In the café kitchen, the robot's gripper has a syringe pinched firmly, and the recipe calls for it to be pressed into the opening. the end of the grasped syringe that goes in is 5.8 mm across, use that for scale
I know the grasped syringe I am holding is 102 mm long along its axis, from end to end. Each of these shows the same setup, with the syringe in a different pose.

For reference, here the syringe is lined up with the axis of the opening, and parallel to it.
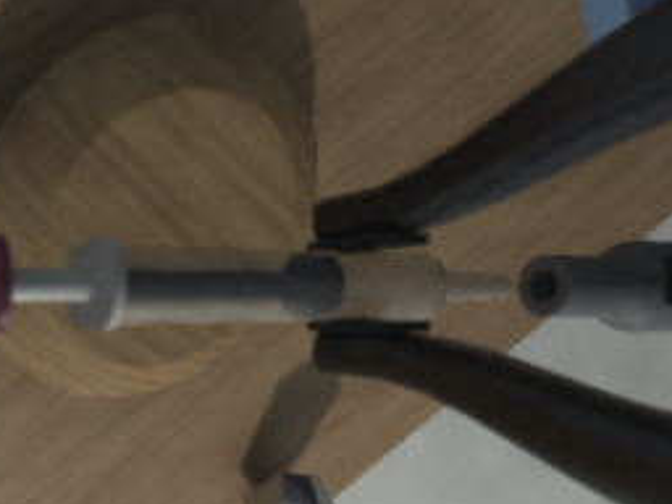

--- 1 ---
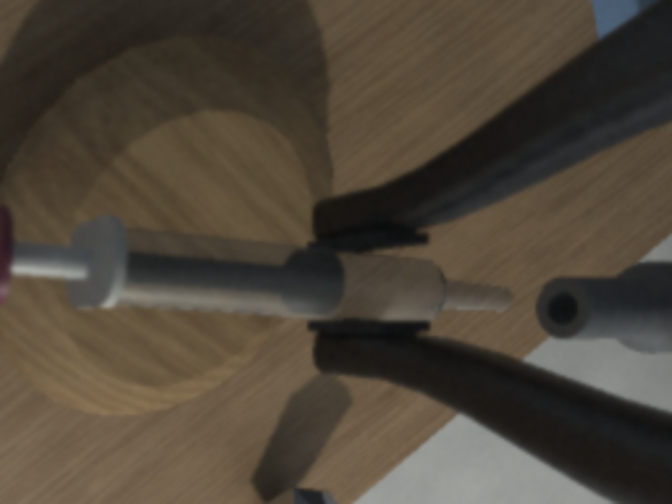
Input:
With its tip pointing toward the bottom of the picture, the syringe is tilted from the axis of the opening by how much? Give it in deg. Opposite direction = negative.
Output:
4
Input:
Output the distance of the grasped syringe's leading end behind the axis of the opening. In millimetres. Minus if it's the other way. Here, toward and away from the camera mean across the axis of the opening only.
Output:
2
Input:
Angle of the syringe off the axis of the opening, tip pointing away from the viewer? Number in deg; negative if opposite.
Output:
0
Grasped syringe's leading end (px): (503, 298)
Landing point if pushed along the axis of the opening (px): (552, 298)

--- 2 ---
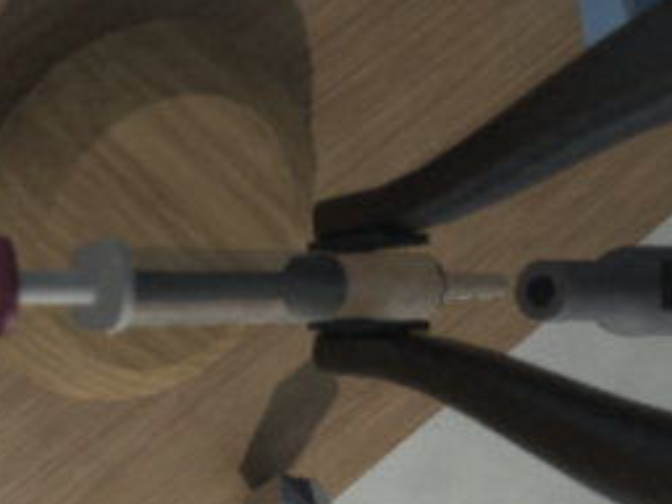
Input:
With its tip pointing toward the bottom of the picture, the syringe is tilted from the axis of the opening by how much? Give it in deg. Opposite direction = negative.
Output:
0
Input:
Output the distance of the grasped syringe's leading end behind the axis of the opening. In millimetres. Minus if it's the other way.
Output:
1
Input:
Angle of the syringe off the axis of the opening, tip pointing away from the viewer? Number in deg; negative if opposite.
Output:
2
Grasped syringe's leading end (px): (499, 285)
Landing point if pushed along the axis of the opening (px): (536, 285)

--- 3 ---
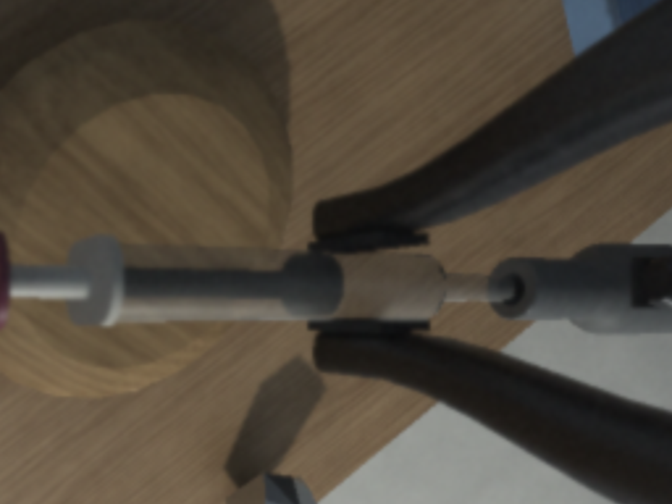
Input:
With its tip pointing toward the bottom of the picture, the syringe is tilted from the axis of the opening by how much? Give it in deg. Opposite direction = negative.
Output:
1
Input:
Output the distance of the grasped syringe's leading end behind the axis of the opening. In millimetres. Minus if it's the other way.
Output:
-3
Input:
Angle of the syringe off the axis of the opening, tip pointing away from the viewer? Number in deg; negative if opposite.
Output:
0
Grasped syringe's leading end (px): (505, 288)
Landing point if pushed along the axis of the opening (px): (524, 288)

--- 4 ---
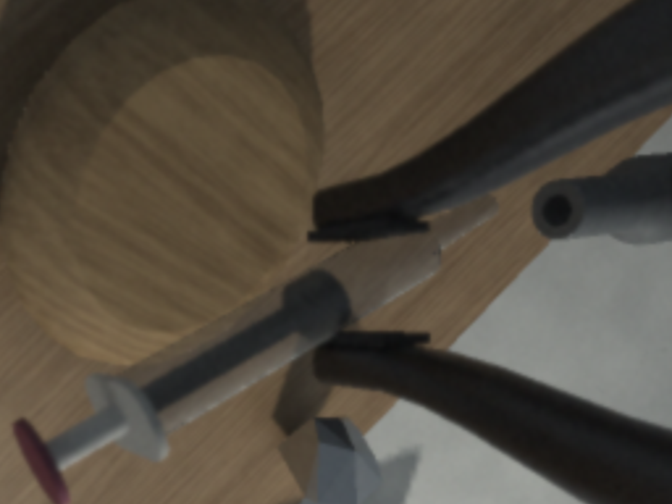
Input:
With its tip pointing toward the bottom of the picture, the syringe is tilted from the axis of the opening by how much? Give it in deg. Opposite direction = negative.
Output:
-18
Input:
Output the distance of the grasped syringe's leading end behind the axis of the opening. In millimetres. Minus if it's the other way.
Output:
-2
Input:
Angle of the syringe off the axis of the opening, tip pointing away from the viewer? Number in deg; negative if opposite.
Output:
1
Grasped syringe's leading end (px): (488, 204)
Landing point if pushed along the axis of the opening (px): (566, 196)

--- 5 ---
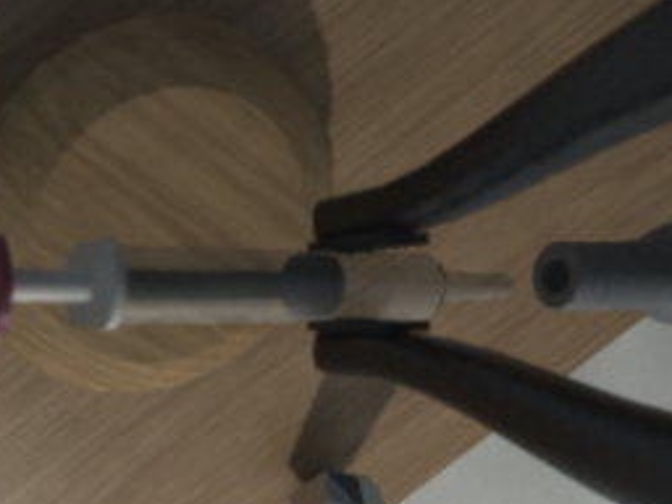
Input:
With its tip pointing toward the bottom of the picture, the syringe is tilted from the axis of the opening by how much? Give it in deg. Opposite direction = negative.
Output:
1
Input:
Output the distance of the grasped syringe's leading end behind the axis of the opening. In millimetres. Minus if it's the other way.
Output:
9
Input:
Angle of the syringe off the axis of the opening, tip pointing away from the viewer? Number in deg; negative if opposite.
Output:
11
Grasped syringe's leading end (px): (503, 286)
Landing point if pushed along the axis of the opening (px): (520, 285)

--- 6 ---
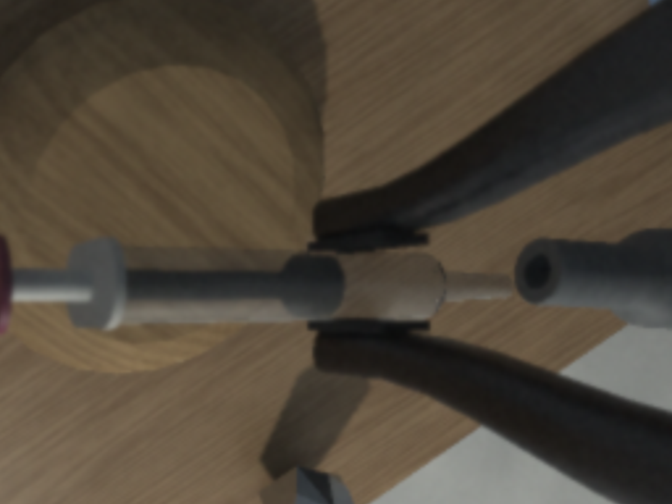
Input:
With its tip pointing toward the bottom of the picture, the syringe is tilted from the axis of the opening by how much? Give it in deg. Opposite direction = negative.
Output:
-2
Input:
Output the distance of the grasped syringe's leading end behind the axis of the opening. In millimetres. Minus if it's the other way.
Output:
5
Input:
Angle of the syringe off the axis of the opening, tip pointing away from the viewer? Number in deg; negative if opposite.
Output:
9
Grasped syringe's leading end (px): (503, 286)
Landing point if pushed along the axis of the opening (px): (515, 286)

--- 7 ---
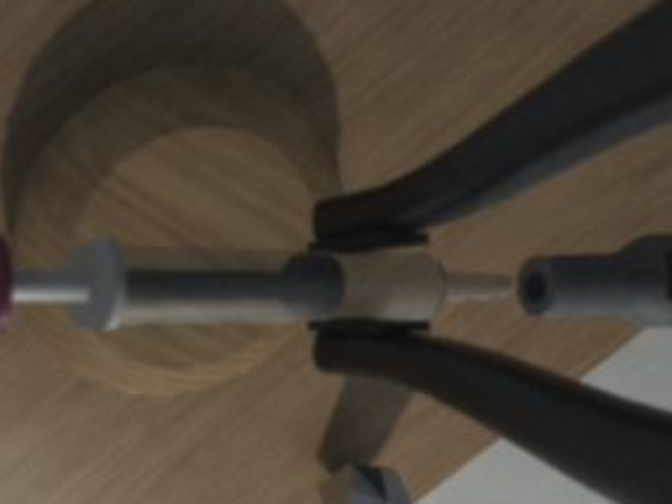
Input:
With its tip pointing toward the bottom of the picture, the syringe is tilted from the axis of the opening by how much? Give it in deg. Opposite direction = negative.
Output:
2
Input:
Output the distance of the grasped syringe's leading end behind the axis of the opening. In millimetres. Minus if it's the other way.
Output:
-6
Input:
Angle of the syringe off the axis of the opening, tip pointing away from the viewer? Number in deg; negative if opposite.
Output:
15
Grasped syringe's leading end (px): (503, 286)
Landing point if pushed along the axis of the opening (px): (553, 283)
